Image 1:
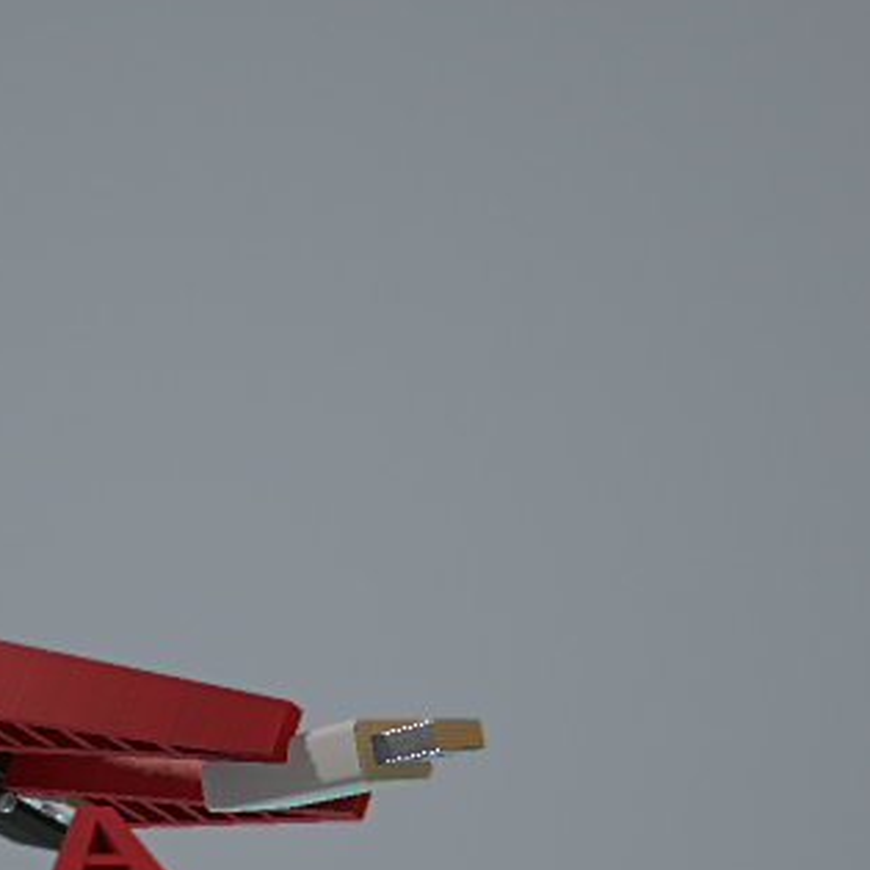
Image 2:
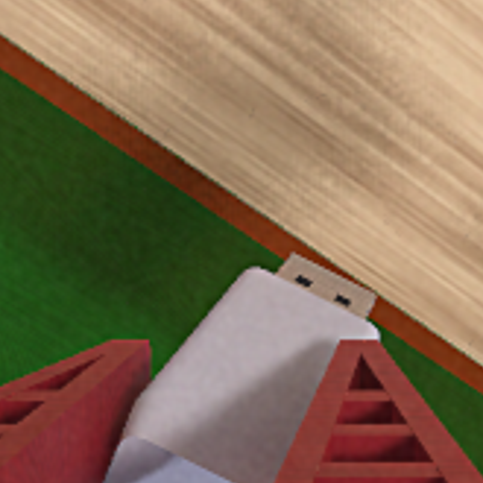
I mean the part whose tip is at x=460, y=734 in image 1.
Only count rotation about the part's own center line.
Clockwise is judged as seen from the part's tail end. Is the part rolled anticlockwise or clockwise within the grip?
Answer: clockwise
